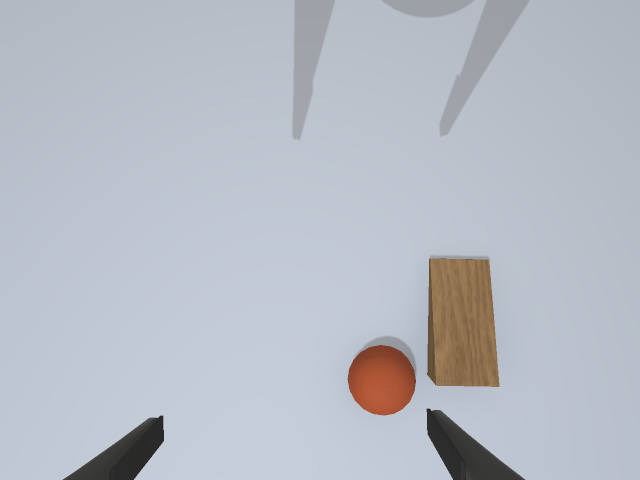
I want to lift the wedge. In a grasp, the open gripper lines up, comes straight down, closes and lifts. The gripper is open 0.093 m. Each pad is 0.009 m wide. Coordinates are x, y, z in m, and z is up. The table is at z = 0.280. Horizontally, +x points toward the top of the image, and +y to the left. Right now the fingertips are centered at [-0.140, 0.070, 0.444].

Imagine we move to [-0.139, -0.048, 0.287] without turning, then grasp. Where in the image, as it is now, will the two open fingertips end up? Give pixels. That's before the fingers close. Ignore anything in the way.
[403, 329] and [528, 326]

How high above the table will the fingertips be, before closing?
0.007 m

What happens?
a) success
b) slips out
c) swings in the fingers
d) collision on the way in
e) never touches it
a

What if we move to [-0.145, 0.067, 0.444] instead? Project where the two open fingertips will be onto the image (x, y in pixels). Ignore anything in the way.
[170, 441] and [433, 434]

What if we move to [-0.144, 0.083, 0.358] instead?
[199, 365] and [363, 361]

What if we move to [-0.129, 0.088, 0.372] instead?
[182, 345] and [357, 341]

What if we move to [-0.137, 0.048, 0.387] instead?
[252, 368] and [440, 363]

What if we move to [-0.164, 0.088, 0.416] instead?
[146, 455] and [367, 449]

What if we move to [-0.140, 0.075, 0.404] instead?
[187, 387] and [392, 382]
